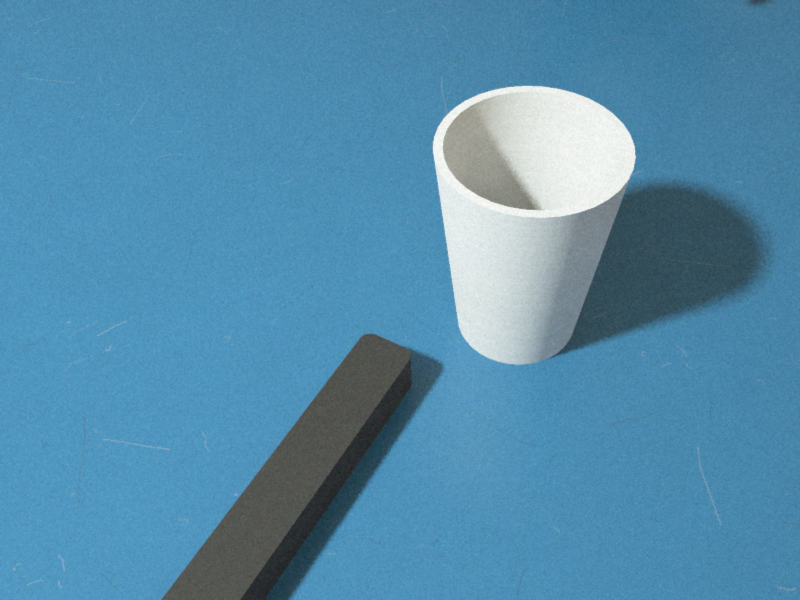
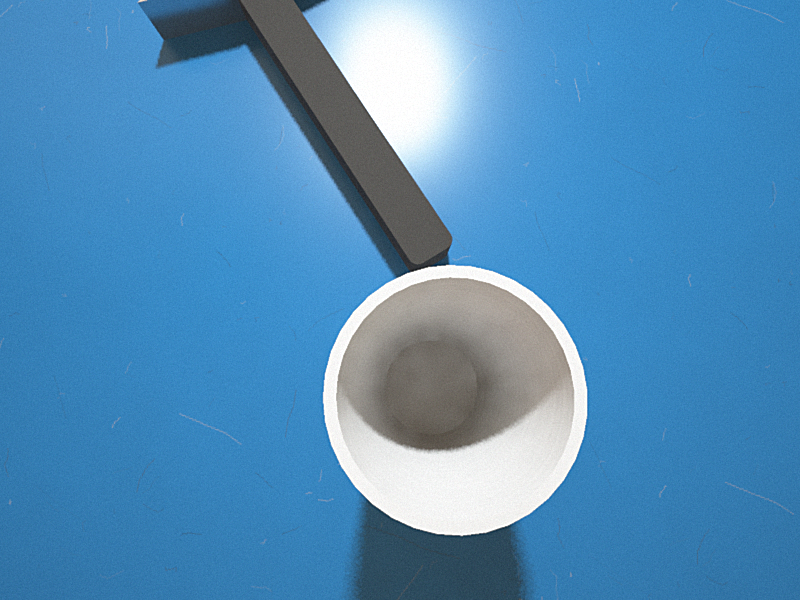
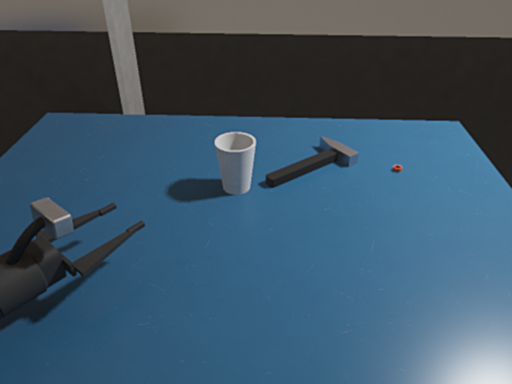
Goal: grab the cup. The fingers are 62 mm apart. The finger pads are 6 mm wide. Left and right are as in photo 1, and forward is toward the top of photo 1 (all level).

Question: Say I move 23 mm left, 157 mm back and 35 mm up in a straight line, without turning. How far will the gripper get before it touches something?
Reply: All the way
